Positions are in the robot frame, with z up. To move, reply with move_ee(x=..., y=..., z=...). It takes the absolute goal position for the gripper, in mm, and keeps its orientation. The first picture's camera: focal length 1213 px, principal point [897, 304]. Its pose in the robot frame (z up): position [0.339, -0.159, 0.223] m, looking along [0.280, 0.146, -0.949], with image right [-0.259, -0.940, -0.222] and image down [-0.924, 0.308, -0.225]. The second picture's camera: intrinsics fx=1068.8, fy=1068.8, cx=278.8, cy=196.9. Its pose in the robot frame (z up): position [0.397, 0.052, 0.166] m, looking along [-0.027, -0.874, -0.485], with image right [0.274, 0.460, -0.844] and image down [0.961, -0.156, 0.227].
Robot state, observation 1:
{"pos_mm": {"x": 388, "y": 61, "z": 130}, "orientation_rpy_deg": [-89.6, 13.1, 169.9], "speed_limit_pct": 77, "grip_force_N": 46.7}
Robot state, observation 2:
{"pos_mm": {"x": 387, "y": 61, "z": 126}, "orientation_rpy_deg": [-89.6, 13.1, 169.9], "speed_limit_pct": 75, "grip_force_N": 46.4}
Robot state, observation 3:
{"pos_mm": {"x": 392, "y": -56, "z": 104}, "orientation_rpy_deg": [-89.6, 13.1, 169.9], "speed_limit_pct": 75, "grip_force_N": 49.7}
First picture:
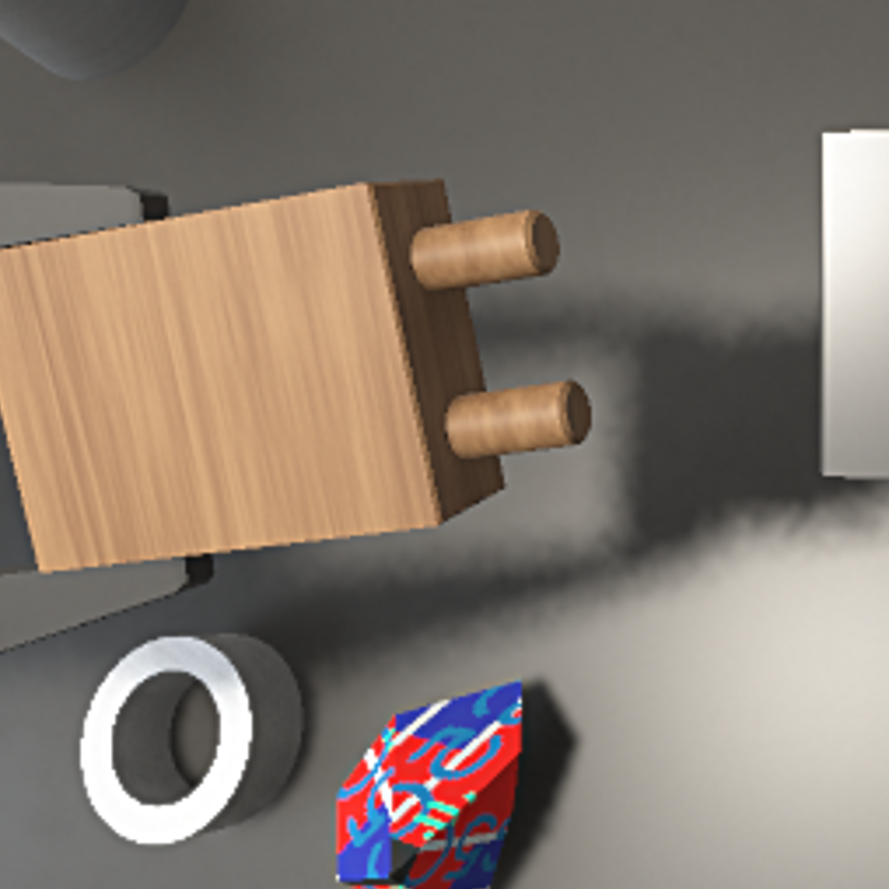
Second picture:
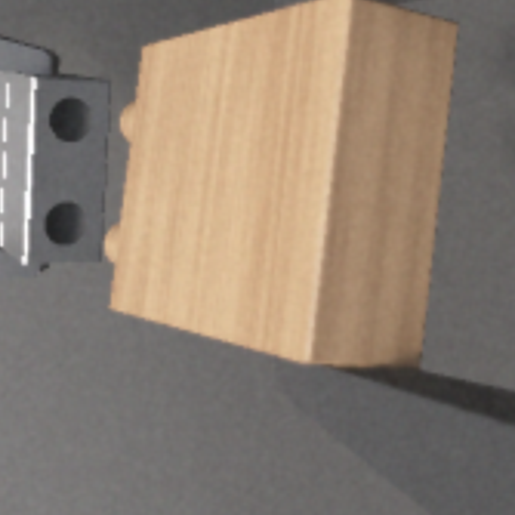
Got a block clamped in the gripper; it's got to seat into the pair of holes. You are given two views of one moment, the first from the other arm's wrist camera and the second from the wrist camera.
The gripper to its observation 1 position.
move_ee(x=388, y=61, z=130)
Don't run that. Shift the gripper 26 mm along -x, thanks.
move_ee(x=366, y=-56, z=104)
